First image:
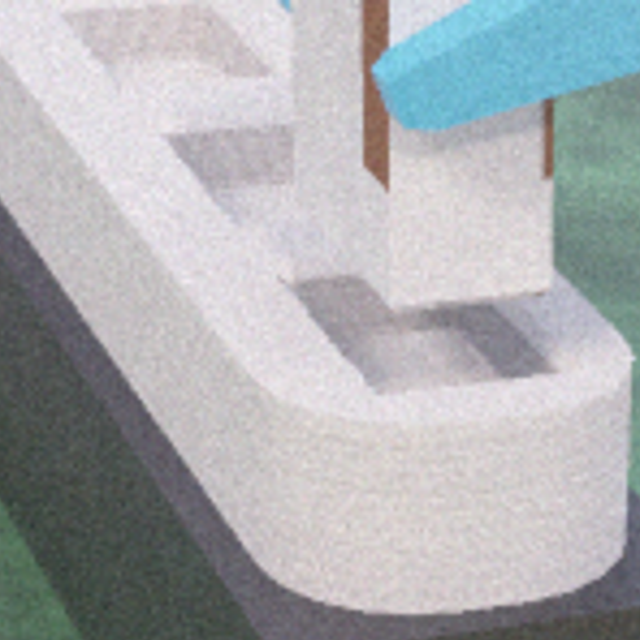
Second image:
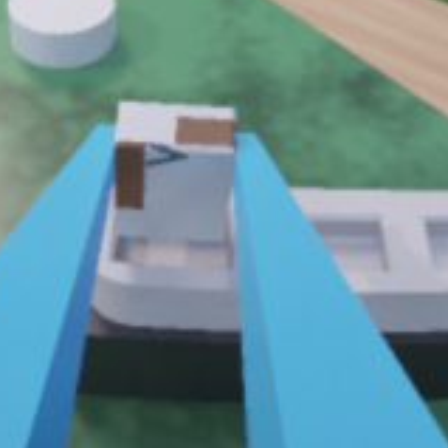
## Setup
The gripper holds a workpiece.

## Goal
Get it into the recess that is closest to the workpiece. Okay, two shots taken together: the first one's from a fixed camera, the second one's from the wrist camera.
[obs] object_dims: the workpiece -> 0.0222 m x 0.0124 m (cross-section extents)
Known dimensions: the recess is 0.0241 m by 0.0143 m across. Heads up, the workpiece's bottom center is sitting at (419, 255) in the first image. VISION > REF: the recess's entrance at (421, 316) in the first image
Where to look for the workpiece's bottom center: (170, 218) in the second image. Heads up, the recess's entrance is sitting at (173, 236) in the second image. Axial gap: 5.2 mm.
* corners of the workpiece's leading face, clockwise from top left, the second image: (123, 196), (219, 202), (219, 241), (119, 235)
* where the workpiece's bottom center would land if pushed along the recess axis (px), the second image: (169, 234)
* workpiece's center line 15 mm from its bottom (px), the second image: (173, 168)
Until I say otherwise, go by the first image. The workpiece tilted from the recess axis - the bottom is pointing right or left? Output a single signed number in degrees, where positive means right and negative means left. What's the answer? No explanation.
0
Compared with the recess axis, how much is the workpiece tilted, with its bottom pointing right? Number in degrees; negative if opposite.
0
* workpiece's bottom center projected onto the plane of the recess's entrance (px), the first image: (419, 320)
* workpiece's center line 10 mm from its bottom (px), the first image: (419, 126)
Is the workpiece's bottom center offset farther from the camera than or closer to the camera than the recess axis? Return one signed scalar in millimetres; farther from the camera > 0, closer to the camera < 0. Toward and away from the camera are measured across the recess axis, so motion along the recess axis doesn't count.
-1
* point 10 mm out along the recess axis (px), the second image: (175, 205)
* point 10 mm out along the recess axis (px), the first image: (422, 190)
